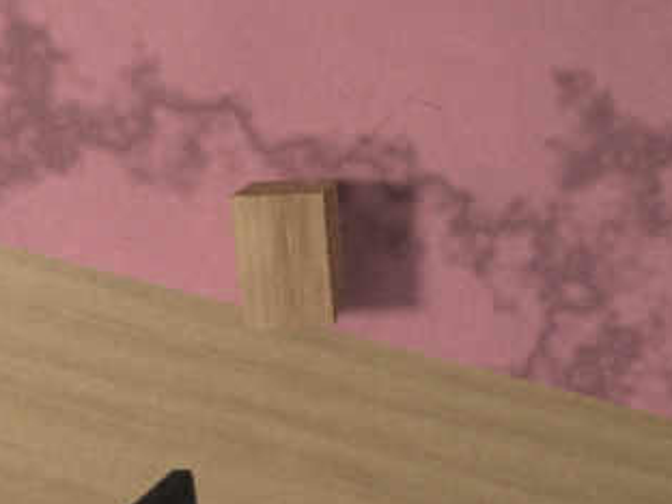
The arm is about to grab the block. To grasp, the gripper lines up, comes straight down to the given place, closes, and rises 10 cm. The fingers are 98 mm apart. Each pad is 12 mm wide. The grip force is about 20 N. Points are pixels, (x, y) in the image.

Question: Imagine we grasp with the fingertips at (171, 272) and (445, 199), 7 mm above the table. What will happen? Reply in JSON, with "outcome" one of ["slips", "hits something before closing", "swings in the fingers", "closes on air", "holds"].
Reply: {"outcome": "holds"}
